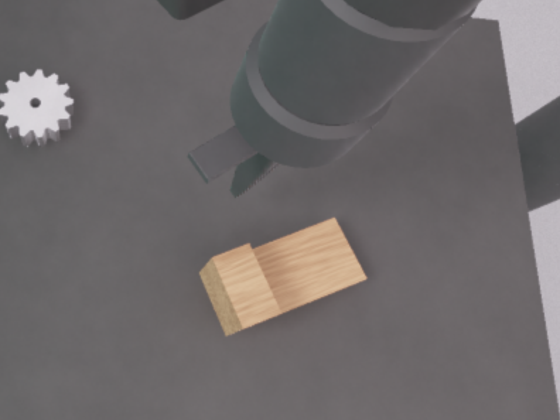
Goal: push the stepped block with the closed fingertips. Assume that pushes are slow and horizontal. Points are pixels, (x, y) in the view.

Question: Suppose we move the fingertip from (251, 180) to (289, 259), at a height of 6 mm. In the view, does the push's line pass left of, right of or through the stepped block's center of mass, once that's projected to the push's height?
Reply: Right of it

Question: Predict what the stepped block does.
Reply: It slides, and turns clockwise by about 20° (seen from above).
